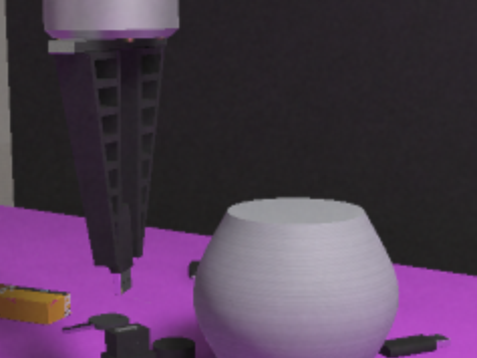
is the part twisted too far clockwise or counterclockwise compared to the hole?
counterclockwise

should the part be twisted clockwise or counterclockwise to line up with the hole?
clockwise

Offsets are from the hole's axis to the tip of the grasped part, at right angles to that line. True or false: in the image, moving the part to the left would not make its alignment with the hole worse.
False

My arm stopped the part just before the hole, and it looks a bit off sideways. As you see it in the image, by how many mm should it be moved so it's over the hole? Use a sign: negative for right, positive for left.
-1.8 mm

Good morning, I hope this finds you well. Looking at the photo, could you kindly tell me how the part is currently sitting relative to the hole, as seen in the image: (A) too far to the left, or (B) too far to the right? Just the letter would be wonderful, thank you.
A
